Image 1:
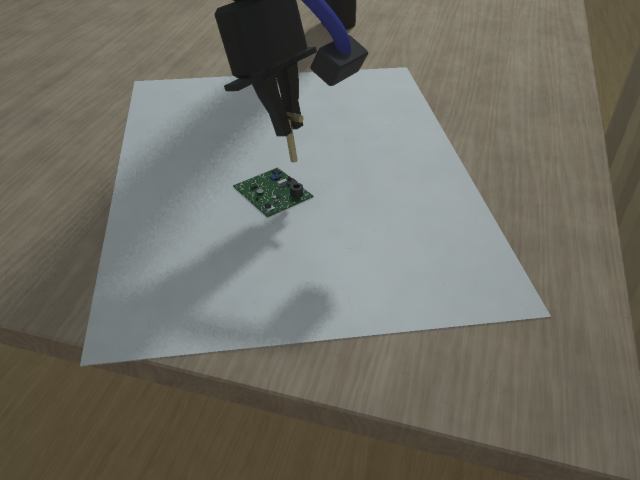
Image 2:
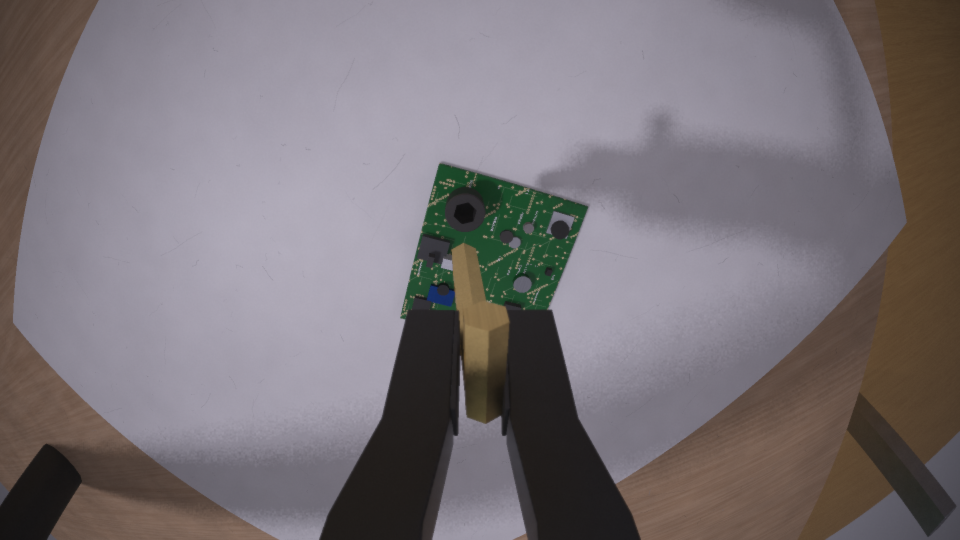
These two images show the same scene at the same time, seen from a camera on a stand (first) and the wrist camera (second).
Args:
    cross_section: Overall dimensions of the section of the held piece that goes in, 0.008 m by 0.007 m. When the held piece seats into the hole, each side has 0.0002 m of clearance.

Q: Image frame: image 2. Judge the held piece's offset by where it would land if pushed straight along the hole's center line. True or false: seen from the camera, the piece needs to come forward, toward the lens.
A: True
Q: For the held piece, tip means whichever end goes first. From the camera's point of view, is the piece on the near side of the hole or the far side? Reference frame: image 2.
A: The far side.
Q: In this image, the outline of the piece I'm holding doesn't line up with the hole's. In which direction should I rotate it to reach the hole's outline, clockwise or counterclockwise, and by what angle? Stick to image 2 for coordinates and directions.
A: Clockwise, 16.3°.
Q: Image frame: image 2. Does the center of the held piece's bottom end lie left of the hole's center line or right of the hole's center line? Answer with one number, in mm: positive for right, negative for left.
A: -0.6
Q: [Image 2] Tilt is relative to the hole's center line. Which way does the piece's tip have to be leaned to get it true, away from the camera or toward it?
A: Away
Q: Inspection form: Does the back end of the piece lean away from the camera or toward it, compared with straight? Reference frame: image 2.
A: The back end leans 6.7° away from the camera.
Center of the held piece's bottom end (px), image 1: [294, 161]
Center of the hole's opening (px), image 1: [296, 186]
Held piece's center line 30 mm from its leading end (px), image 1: [289, 136]
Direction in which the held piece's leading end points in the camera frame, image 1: [0.12, 0.76, 0.63]
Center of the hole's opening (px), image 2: [465, 213]
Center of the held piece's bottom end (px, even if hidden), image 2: [463, 254]
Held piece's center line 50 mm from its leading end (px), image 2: [481, 379]
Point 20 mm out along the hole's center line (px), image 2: [465, 231]
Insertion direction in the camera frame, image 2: [-0.04, -0.42, 0.91]
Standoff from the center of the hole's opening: 31.0 mm
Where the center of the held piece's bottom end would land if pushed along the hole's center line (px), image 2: [463, 221]
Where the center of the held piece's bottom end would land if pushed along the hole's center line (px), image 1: [294, 185]
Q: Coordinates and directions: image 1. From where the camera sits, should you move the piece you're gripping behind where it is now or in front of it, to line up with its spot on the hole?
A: In front
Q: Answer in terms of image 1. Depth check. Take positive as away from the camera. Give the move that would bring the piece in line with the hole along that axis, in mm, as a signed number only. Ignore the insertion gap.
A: -2.4
